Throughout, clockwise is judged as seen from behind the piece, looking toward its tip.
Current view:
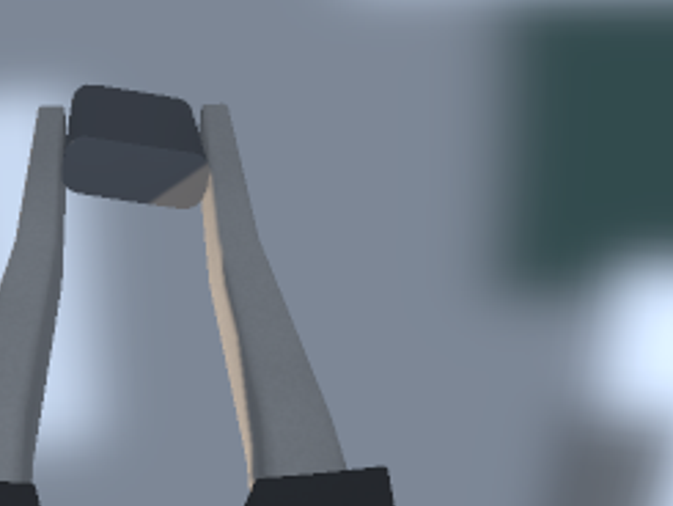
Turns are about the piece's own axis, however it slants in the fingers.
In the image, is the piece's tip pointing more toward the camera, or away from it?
Away
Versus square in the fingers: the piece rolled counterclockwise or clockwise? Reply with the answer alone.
Clockwise
